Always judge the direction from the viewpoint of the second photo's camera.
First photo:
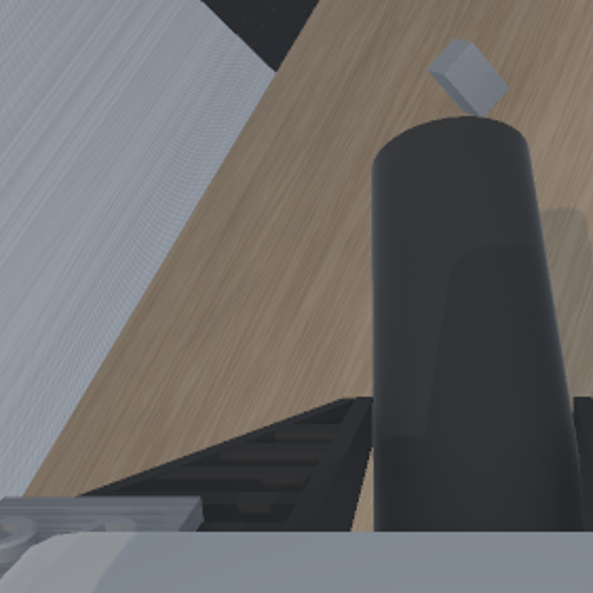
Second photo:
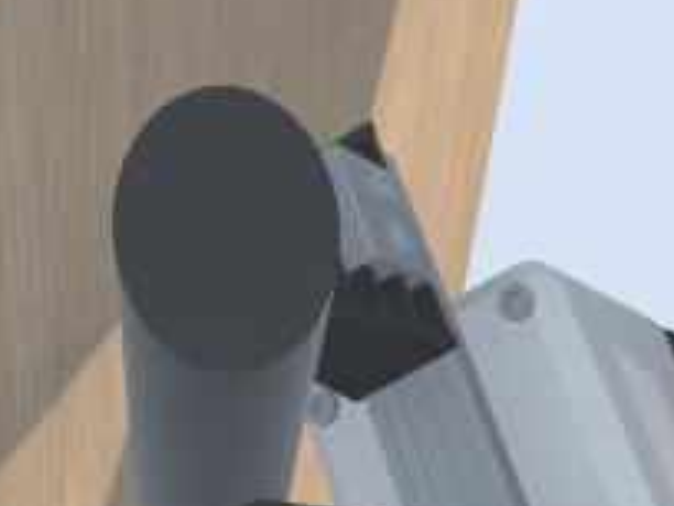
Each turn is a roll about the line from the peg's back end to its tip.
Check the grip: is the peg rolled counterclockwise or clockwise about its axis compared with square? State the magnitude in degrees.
13 deg clockwise

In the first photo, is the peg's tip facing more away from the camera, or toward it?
away
